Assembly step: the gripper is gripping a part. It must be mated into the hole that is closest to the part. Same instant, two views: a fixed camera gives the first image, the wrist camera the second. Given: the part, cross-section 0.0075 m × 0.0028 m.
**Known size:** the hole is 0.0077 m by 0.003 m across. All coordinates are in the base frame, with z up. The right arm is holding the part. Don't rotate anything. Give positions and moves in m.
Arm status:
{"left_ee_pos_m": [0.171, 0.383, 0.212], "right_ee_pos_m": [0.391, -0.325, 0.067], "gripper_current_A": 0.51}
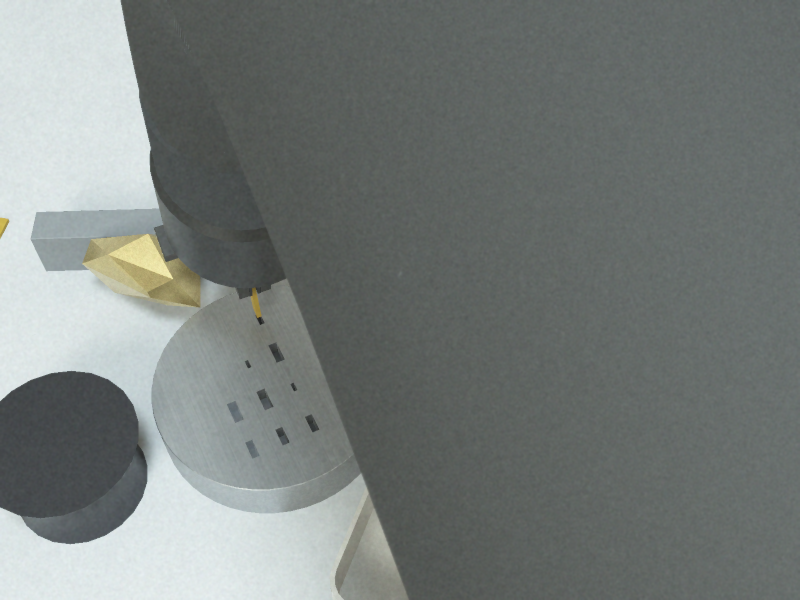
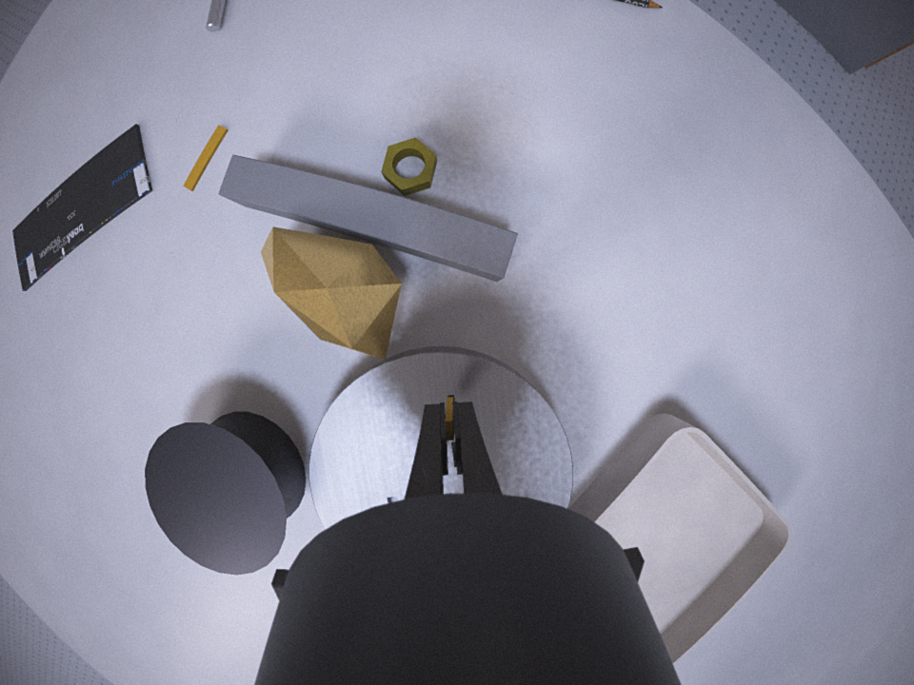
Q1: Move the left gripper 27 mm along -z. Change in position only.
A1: [0.000, 0.000, -0.027]
